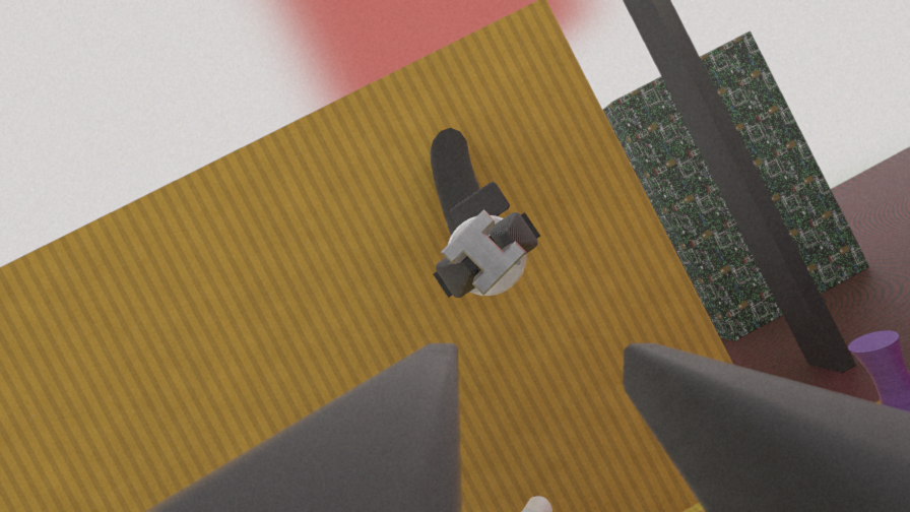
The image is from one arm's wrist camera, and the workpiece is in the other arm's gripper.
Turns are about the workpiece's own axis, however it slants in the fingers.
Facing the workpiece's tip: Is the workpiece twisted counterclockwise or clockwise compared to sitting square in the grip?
counterclockwise
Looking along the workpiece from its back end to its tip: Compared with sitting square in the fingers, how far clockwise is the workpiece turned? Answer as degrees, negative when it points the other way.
11
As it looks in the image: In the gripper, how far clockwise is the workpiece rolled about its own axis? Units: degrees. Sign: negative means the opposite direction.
-11
